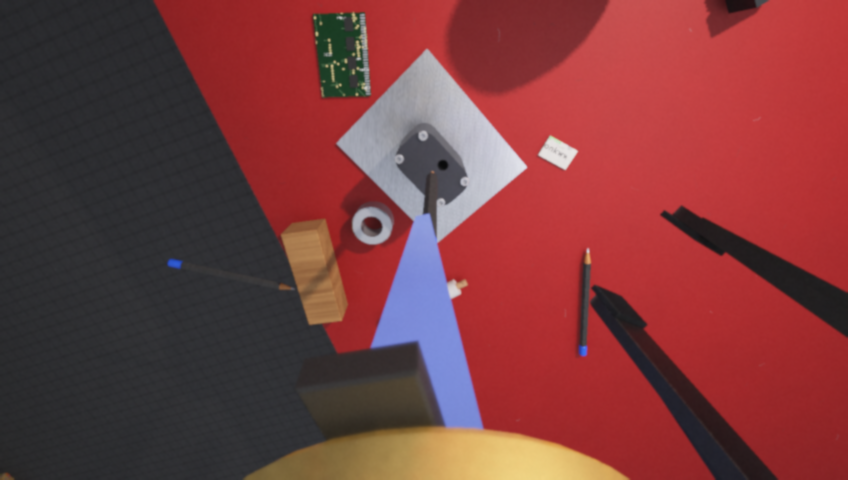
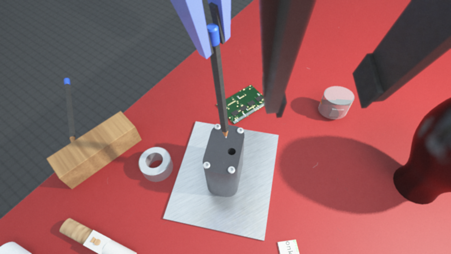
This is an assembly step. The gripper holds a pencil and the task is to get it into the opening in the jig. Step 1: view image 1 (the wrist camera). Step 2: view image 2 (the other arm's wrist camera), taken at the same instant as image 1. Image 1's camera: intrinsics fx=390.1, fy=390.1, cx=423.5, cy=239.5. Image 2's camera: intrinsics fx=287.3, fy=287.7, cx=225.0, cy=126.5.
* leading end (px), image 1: [432, 171]
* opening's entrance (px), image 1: [442, 165]
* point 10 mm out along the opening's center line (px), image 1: [443, 168]
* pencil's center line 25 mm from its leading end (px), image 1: [431, 181]
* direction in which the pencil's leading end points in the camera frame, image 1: [0.03, -0.42, 0.90]
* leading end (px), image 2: [225, 137]
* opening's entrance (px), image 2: [231, 151]
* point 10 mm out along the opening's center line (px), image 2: [231, 146]
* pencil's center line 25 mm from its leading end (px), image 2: [224, 123]
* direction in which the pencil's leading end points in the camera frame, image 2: [0.07, 0.55, 0.83]
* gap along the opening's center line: 16.7 mm
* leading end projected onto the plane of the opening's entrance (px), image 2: [226, 146]
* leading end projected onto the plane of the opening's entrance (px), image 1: [432, 166]
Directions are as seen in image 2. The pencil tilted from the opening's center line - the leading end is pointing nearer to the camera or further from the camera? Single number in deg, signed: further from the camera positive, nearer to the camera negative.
1
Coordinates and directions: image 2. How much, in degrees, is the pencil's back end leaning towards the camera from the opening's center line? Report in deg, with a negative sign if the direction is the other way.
1
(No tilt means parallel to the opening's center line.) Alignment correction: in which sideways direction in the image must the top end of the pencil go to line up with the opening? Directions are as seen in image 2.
Right
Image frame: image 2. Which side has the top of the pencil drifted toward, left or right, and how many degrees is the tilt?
Left, 2°
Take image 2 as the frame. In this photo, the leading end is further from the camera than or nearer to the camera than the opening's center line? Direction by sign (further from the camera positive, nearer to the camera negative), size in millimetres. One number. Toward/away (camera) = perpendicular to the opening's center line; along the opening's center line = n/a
6.0
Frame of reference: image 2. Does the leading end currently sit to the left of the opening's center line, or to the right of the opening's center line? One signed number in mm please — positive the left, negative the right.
5.2
